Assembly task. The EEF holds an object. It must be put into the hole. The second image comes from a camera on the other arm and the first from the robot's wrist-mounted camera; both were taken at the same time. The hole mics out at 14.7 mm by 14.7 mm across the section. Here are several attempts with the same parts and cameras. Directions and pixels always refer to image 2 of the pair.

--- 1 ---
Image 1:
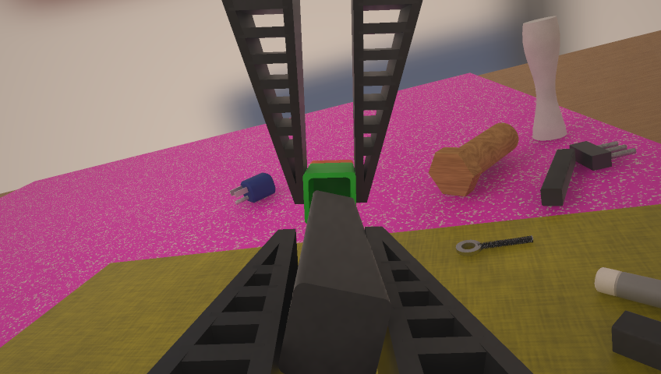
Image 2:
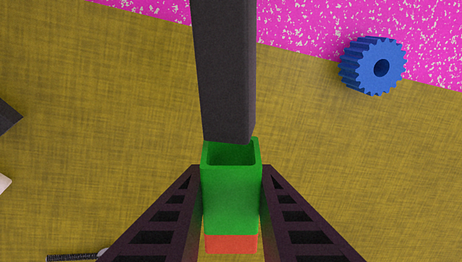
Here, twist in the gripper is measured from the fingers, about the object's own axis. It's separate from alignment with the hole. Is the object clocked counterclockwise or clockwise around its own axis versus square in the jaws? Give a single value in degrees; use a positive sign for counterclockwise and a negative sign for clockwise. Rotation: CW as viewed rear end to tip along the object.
-14

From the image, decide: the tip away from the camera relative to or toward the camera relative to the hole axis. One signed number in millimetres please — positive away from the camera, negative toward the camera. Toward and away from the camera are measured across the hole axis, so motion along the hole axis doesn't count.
4

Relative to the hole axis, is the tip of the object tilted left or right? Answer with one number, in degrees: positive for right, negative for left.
2

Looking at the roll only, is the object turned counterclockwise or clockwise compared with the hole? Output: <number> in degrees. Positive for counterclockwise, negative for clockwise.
-14

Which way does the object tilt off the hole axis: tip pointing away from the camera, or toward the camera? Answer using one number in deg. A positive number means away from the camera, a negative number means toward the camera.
2

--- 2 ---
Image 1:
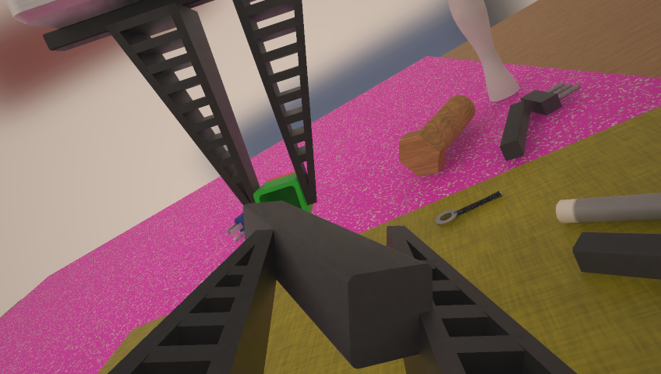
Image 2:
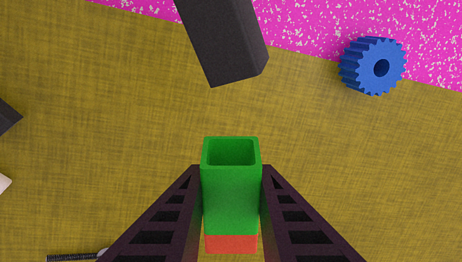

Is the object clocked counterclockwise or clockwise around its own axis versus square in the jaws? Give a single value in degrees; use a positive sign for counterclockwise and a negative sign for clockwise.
0

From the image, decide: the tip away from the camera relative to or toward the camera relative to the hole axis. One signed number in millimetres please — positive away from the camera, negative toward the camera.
-1

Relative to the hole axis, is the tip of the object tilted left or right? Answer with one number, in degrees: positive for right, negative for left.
21

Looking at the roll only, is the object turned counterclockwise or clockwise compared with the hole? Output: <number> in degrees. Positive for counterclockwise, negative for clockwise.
-16

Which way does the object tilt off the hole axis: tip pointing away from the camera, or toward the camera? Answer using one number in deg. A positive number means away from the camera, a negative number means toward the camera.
-3

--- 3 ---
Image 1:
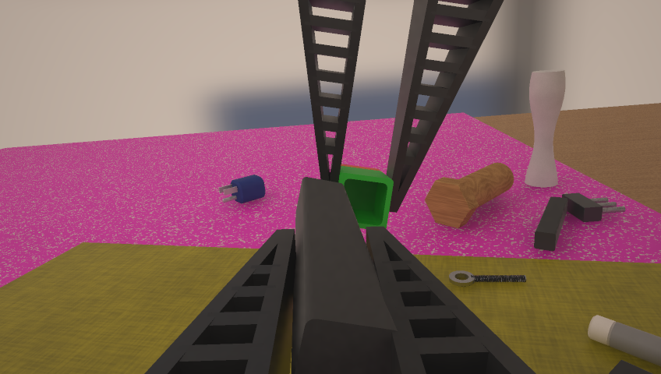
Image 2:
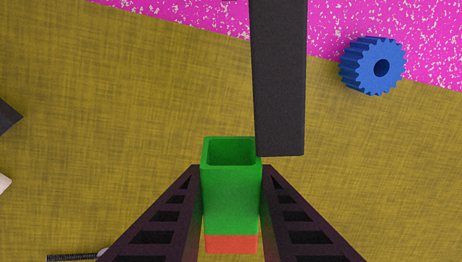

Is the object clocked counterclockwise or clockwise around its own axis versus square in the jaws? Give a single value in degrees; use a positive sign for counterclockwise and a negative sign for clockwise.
-13

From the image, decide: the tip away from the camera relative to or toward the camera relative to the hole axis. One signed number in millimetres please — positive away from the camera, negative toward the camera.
2

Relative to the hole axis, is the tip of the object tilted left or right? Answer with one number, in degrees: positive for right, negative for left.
5

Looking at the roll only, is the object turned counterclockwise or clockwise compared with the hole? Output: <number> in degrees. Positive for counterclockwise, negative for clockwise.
-4

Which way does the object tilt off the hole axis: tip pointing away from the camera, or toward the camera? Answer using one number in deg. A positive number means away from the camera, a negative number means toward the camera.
-6

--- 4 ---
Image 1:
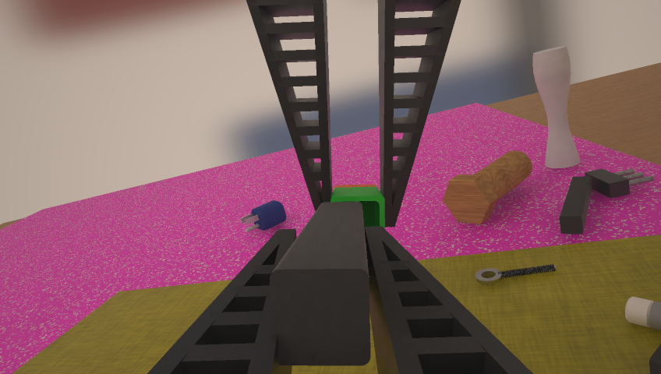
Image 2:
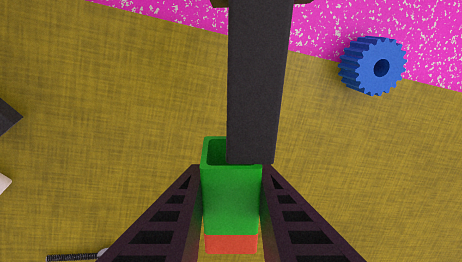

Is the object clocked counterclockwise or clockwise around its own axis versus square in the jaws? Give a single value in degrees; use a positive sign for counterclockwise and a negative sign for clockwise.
0

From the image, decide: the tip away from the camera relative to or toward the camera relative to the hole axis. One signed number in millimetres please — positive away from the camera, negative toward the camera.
0

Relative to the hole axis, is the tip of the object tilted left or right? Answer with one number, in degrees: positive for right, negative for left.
-1

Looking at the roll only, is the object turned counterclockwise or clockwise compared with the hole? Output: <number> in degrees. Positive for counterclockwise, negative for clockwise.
0

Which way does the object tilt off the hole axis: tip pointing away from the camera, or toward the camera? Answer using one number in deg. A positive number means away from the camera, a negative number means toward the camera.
2

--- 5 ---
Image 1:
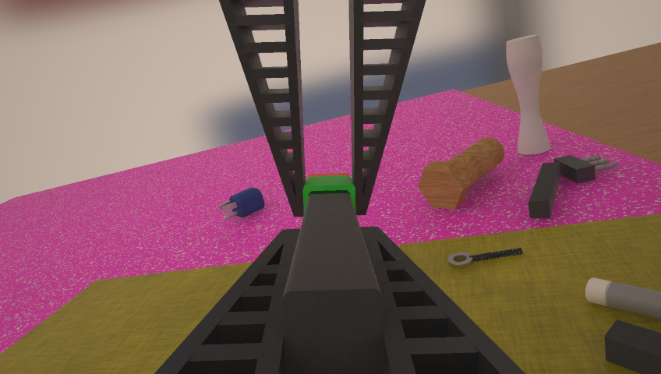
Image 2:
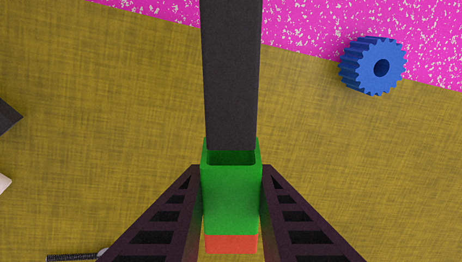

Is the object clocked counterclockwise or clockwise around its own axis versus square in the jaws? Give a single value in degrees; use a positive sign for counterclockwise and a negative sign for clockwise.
0

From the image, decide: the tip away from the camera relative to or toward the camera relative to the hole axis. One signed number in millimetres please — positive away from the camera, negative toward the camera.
0

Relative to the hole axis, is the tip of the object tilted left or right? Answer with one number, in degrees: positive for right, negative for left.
0

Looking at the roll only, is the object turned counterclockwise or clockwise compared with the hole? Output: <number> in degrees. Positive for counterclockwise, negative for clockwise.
0

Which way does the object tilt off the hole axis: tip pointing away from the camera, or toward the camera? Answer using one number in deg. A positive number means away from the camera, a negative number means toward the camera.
0

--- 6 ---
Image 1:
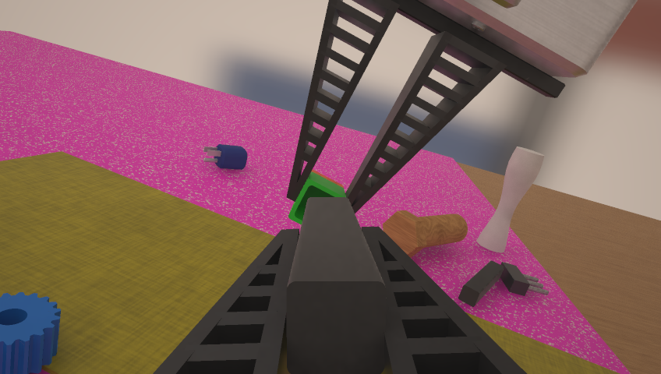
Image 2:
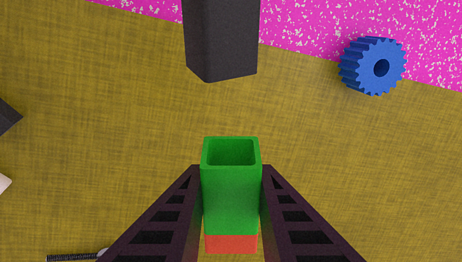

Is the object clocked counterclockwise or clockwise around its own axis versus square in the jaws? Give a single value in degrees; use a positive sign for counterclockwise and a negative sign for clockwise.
-2

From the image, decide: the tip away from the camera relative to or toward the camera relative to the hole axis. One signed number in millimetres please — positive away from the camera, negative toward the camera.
-4

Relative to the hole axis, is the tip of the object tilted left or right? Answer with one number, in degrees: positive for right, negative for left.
0

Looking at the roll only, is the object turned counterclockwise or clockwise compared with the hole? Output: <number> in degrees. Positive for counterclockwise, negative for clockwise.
27

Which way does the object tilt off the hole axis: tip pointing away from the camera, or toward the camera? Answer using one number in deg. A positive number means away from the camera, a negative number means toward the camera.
2
